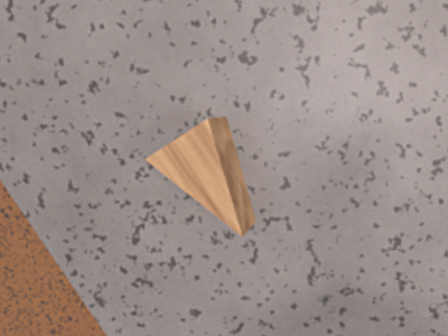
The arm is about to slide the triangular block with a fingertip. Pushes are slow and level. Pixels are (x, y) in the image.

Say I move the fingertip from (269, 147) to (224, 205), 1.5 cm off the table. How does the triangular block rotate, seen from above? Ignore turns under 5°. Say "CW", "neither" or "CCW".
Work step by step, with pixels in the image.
In the image, it goes mostly down.
The center of mass is at (209, 168).
The push's line passes right of the center of mass.
Pushing down, right of the center of mass, turns it clockwise.
Answer: CW
